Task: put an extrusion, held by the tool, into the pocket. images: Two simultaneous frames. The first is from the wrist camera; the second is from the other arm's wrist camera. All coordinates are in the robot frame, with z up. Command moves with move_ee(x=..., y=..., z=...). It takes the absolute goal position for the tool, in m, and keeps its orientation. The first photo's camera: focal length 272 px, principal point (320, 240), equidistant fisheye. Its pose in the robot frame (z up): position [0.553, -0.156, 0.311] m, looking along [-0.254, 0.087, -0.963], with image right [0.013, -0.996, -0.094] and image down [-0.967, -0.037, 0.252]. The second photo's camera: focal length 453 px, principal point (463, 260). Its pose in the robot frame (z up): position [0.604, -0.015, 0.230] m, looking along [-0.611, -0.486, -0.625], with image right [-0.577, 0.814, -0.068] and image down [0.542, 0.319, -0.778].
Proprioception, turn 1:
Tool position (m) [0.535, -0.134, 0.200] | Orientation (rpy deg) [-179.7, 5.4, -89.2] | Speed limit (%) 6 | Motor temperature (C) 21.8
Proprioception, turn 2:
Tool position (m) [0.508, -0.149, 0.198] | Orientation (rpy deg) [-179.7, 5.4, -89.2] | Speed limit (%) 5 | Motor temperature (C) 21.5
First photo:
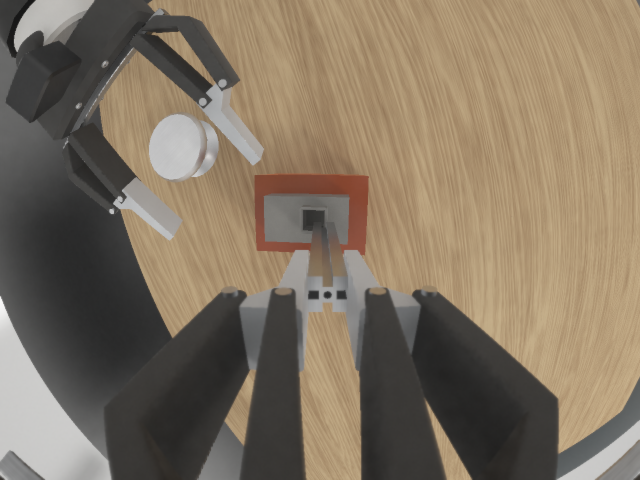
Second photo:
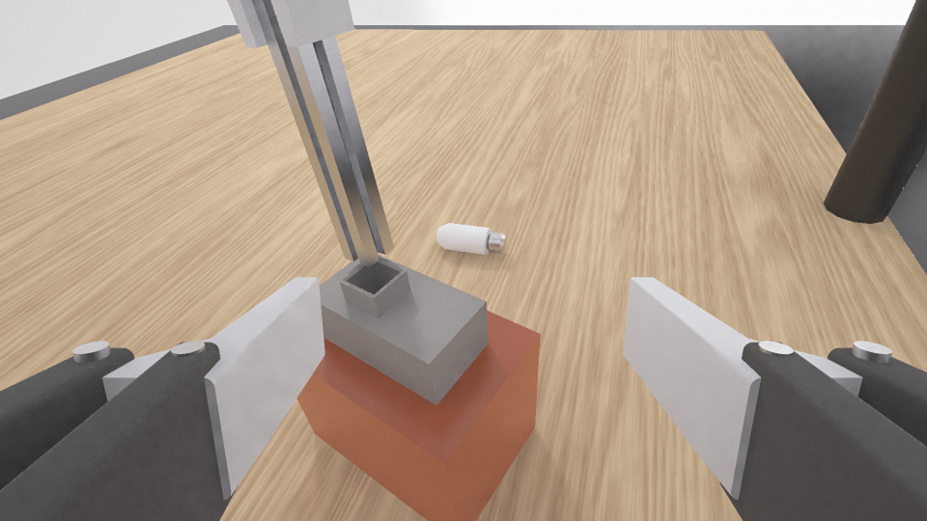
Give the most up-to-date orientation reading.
[-179.7, 5.4, -89.2]
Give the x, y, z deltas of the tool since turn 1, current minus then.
[-0.027, -0.015, -0.002]
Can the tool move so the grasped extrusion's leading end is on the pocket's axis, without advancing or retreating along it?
move_ee(x=0.515, y=-0.141, z=0.198)
